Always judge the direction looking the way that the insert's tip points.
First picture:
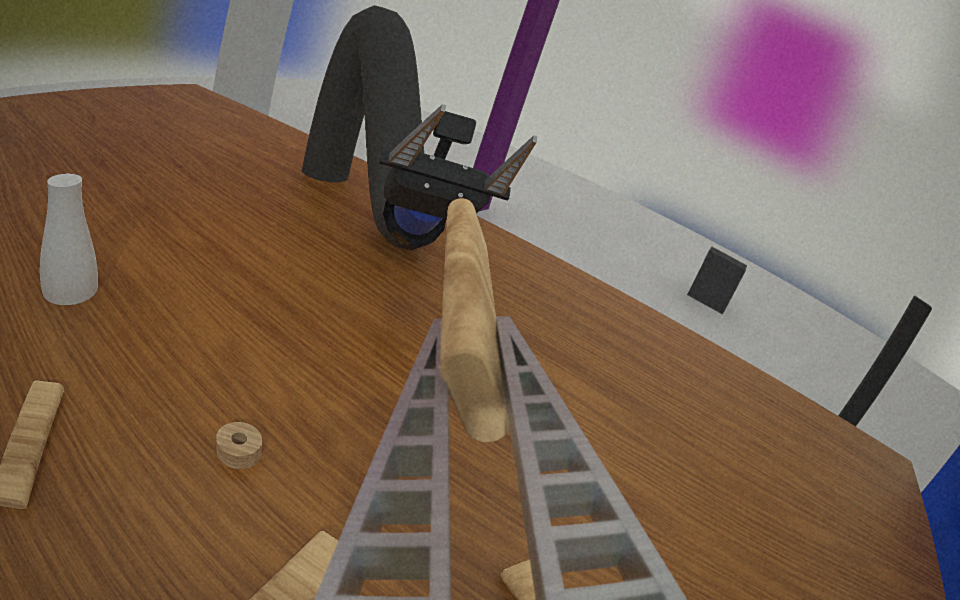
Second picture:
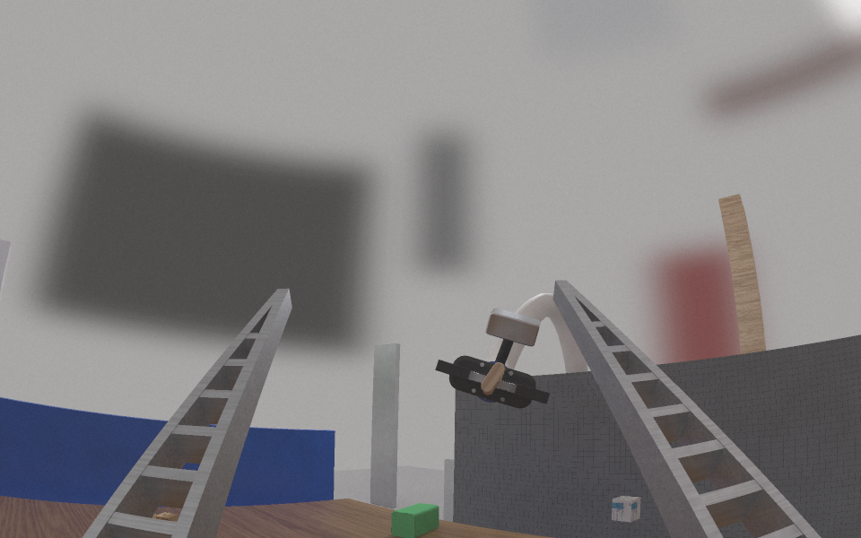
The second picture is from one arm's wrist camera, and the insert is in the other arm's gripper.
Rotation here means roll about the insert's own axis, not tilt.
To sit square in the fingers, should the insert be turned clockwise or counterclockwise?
Clockwise
